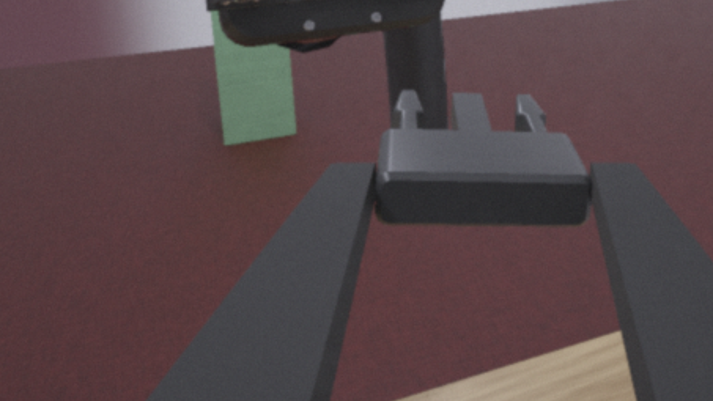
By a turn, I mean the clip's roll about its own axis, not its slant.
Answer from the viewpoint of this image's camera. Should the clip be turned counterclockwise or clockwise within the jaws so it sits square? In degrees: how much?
counterclockwise, 4 degrees
